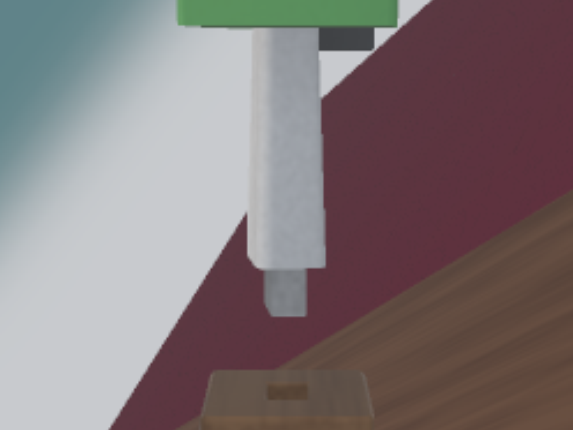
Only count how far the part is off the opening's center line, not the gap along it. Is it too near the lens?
No
